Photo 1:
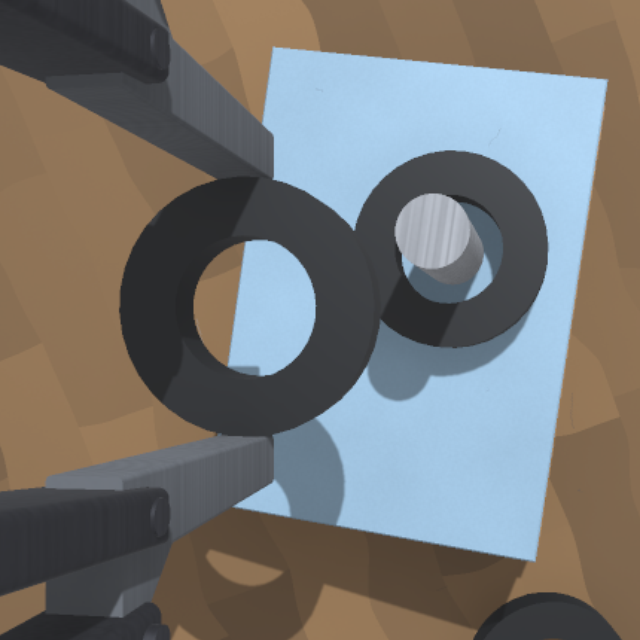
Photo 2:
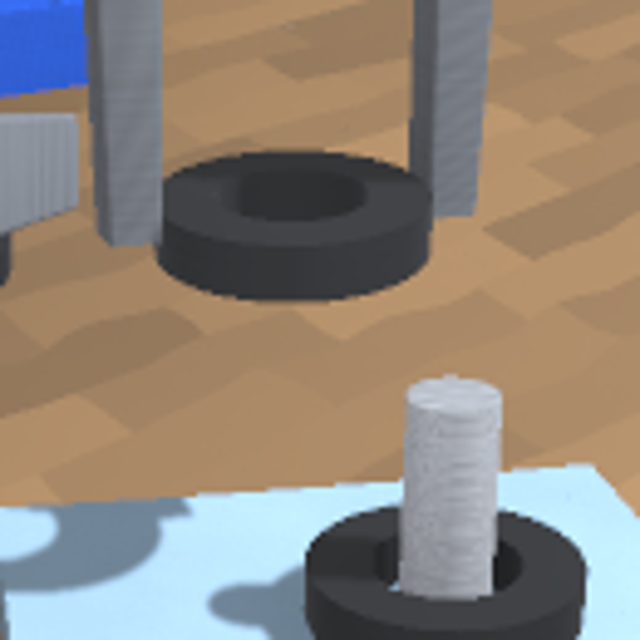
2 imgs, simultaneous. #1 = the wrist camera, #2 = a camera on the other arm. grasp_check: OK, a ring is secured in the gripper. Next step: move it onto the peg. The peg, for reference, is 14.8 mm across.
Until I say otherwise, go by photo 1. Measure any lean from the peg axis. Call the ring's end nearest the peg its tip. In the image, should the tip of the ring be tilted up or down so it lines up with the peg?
down
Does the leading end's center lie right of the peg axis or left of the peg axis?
Left
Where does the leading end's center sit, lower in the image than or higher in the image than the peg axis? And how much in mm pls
Lower, 15.7 mm
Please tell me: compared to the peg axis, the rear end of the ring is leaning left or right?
Right
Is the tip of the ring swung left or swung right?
It's swung left.
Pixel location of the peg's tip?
[432, 231]
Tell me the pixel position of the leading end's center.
[259, 308]
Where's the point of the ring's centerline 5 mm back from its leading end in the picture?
[251, 307]
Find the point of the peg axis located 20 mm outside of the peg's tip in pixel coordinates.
[417, 215]
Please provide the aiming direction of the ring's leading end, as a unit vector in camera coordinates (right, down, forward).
[0.09, -0.05, 0.99]
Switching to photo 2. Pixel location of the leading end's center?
[292, 249]
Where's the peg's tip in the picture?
[454, 395]
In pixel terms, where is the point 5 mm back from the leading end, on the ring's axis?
[292, 220]
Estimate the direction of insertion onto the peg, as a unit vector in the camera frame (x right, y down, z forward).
[-0.02, 0.98, 0.22]
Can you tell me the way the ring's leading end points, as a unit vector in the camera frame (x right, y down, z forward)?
[0.00, 0.96, 0.29]
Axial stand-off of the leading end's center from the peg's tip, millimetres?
16.1 mm
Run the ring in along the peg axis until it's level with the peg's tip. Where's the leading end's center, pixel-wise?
[291, 342]
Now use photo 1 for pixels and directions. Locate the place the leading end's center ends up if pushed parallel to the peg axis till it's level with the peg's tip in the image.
[284, 312]
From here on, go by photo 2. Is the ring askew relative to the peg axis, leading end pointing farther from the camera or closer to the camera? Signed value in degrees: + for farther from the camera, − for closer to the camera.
4
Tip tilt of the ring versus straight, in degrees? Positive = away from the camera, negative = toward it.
+4°
